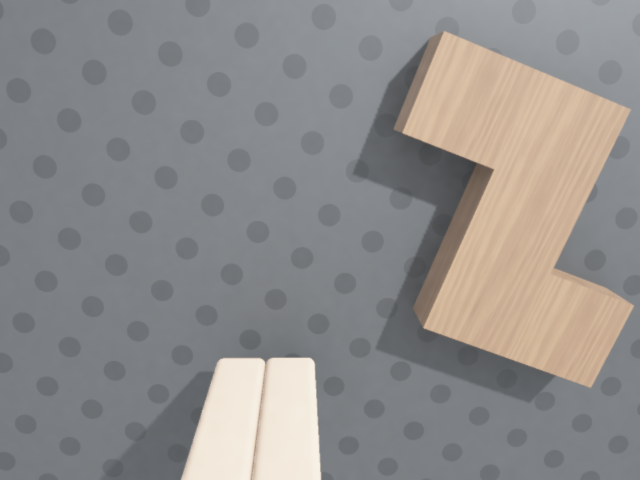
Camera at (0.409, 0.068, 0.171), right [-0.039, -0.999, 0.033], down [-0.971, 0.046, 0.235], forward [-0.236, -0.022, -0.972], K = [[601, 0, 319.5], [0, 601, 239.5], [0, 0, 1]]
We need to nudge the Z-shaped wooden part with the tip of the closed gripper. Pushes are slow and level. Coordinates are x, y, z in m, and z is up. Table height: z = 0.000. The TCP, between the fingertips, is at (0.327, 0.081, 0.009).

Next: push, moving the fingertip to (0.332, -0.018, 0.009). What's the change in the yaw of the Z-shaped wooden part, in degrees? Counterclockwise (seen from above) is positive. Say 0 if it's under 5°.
19

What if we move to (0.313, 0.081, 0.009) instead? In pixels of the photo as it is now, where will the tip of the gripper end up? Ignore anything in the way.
(269, 425)

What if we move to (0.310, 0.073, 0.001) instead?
(297, 419)
